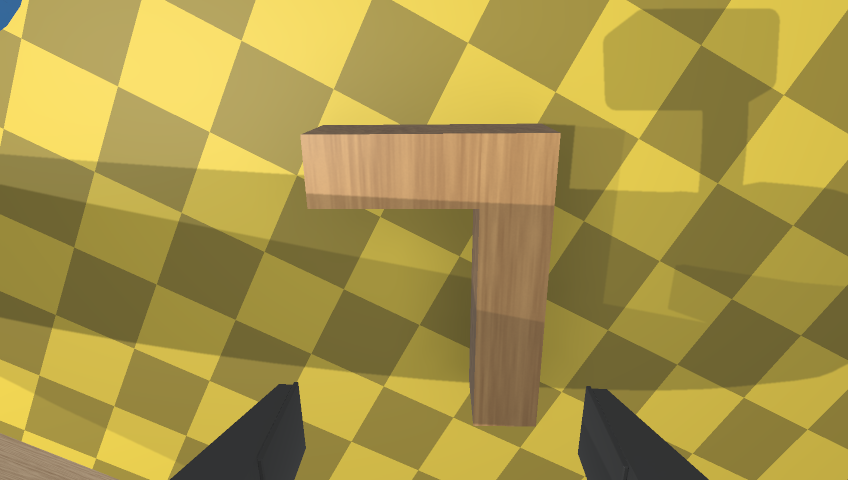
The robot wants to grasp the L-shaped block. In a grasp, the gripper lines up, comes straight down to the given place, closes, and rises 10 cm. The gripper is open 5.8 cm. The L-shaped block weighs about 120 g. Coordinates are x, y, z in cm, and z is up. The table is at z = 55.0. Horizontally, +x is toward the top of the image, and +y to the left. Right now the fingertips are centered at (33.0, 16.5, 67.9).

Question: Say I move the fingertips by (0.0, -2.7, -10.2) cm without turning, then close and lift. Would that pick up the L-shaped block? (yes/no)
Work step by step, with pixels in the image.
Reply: Open fingertips: (435, 248) and (577, 249)
Their height above the table: 2.7 cm
Way in: clear.
The fingers overlap it by 0.8 cm from their tips.
Width at the pads: 2.7 cm
Once gripped, the pads press on it head-on.
Weight: about 120 g
Center of mass: (470, 242), 1.7 cm horizontally from the middle of where it's gripped
The pads can hold that.
Answer: yes

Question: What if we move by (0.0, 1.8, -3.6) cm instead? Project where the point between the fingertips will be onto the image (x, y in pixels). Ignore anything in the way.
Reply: (377, 327)

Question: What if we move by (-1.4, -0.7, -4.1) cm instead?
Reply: (464, 362)

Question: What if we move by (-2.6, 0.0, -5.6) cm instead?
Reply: (439, 367)

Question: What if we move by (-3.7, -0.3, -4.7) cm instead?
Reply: (448, 410)

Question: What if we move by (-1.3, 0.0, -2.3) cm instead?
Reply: (440, 396)

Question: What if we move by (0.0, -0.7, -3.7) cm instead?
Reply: (464, 328)

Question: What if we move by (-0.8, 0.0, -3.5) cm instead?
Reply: (440, 354)
